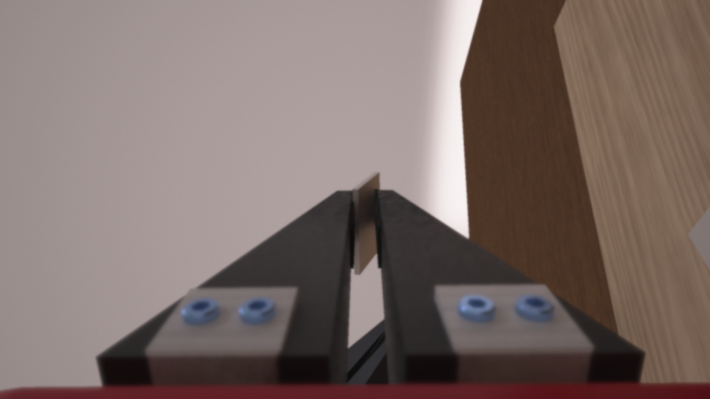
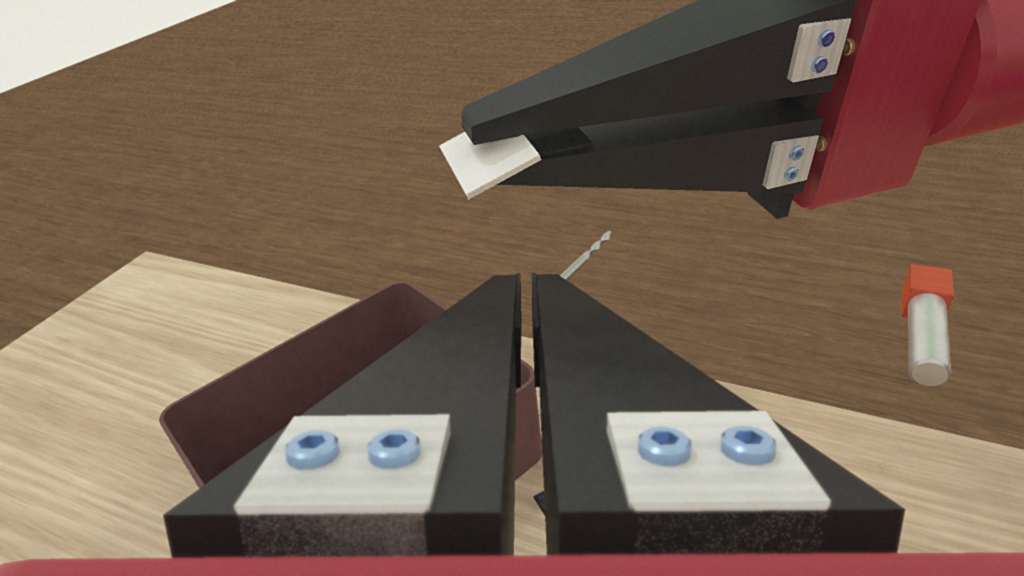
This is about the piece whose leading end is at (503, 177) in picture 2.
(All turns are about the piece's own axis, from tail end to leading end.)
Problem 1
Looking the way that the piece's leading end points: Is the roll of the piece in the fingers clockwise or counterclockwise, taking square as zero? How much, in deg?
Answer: clockwise, 19°

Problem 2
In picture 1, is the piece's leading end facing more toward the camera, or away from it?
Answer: away

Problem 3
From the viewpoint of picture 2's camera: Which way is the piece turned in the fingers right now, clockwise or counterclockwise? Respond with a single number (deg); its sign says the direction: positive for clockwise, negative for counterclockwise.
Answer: -19

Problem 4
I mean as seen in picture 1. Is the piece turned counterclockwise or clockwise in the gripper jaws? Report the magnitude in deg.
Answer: clockwise, 19°

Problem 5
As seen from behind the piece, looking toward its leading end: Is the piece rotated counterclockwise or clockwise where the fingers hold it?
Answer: clockwise
